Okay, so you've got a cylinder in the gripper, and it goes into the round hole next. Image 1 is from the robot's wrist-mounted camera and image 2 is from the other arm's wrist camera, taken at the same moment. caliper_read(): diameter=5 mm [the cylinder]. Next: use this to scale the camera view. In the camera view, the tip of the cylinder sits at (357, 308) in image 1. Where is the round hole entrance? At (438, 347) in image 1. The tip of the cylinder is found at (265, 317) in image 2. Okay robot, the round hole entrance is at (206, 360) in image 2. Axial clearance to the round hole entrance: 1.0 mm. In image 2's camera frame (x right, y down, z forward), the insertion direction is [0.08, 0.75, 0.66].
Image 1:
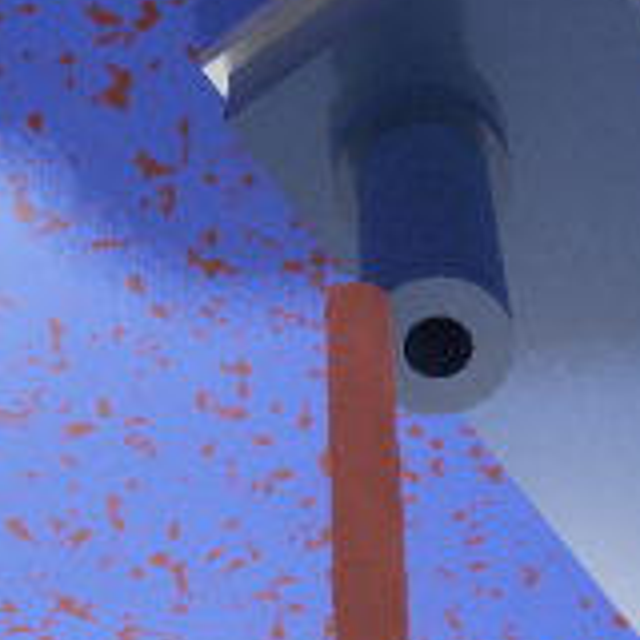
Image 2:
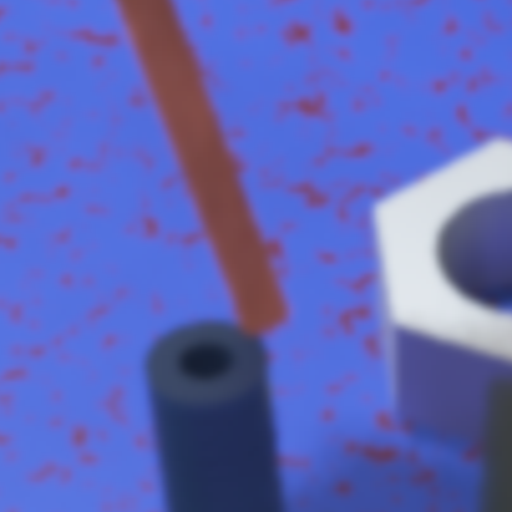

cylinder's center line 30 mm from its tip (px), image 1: (370, 591)
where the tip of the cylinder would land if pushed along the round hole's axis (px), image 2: (266, 325)
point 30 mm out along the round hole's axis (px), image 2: (172, 98)
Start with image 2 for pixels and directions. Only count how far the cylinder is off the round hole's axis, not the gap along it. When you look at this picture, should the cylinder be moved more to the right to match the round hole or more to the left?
left
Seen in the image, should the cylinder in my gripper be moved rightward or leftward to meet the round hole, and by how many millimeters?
Leftward, 6.0 mm
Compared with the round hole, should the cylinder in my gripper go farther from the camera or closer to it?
It should go closer to the camera.
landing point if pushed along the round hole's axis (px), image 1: (357, 302)
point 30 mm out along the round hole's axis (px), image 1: (456, 552)
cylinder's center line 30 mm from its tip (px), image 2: (165, 54)
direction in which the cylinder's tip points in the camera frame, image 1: [-0.06, -0.73, 0.68]
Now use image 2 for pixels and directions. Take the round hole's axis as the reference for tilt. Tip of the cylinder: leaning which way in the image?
Right
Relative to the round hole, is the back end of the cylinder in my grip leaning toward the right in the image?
No
